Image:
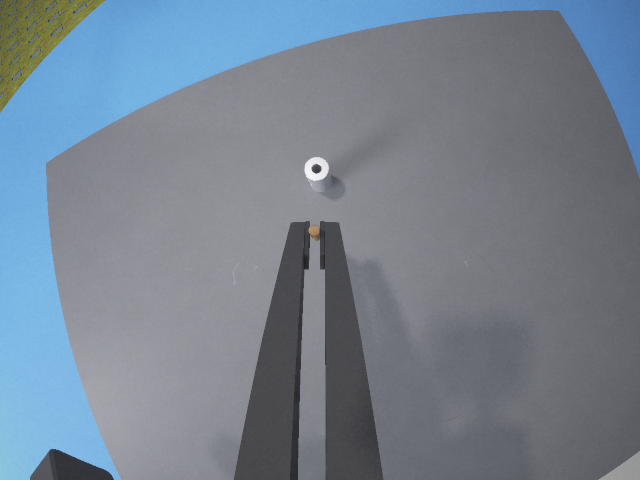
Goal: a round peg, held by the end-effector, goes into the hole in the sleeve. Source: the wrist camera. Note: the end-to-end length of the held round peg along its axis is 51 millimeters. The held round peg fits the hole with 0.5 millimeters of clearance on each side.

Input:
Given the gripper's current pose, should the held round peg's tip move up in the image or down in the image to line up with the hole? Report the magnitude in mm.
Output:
up, 39.1 mm

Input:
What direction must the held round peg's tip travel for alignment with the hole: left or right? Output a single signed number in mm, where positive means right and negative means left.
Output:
-0.3

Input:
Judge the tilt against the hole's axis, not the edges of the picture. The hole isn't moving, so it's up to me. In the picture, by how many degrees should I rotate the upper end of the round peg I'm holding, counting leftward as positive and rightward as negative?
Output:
5°

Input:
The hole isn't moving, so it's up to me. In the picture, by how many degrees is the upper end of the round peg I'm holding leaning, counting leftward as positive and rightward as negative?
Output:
-5°

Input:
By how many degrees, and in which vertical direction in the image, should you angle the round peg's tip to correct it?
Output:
2° down

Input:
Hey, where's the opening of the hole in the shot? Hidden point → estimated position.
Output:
x=316, y=168

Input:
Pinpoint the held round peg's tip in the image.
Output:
x=316, y=236

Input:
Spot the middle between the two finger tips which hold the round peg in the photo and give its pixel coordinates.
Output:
x=315, y=228

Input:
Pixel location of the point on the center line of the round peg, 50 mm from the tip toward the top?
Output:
x=314, y=230

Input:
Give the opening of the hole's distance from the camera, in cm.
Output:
19.3 cm

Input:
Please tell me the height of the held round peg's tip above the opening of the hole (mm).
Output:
1.5 mm

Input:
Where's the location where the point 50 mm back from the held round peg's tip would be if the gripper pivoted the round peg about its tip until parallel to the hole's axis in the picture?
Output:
x=303, y=225

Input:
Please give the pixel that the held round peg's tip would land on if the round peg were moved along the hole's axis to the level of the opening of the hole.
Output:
x=316, y=237

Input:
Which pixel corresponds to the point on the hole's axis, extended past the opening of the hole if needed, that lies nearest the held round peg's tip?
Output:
x=316, y=167
